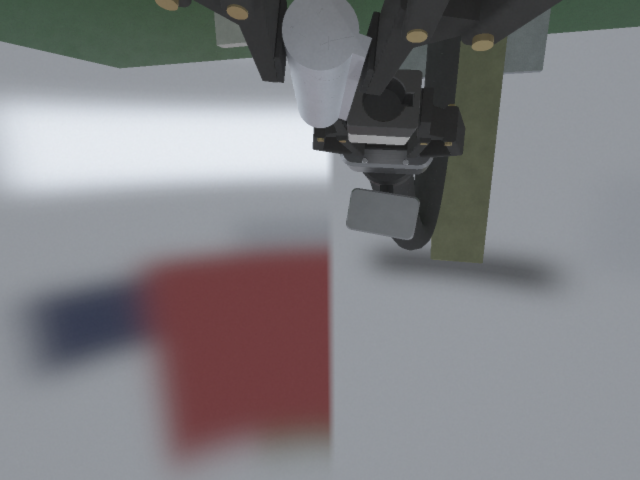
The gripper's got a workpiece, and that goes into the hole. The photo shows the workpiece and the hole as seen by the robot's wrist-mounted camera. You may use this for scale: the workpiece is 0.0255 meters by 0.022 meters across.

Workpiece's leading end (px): [320, 105]
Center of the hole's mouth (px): [384, 98]
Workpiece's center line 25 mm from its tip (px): [320, 88]
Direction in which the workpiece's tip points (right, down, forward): [-0.02, -0.08, 1.00]
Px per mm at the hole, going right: 2.0
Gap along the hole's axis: 10.4 mm
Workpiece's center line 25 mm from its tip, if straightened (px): [314, 88]
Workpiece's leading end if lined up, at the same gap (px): [386, 91]
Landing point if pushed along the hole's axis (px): [322, 111]
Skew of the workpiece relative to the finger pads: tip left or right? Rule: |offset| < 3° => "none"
none
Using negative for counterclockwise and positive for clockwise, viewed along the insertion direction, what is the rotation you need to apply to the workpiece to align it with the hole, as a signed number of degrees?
-15°
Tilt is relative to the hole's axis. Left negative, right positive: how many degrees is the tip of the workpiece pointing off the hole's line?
-6°
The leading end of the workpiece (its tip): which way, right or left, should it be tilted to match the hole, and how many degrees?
Right, 6°
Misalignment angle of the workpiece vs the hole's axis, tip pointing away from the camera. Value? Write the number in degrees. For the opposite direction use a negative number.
+1
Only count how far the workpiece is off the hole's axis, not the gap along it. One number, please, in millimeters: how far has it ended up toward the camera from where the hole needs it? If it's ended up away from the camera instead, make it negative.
+4.8 mm
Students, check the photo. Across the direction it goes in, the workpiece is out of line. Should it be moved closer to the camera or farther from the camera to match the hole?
Farther
